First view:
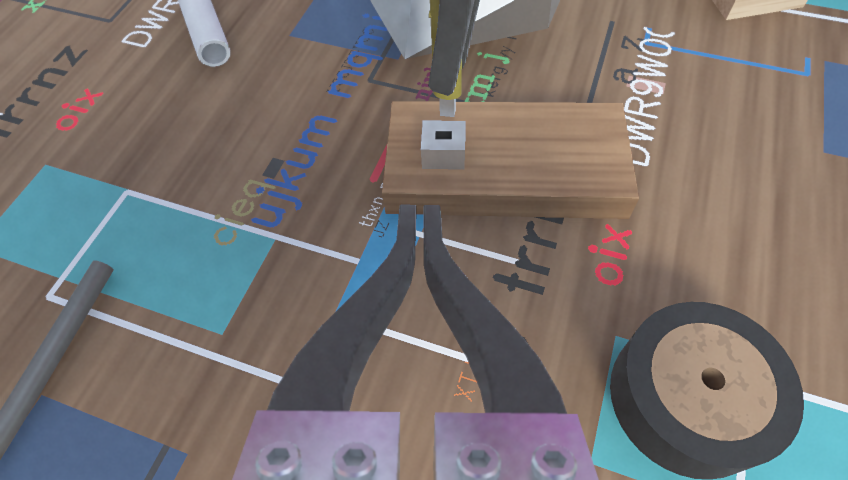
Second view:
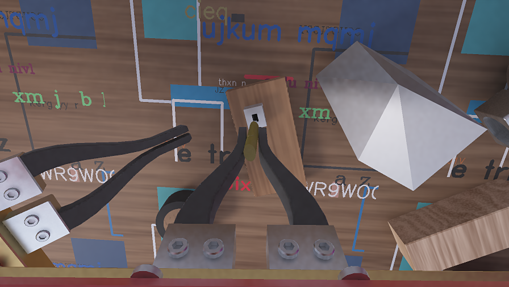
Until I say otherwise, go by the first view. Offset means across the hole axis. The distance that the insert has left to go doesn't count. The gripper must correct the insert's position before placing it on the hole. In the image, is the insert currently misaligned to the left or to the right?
To the right
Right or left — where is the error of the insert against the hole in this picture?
Right
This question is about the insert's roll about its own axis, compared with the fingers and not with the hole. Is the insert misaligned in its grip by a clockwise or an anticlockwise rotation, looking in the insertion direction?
Anticlockwise
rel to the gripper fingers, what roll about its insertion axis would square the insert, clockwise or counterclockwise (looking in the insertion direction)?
clockwise
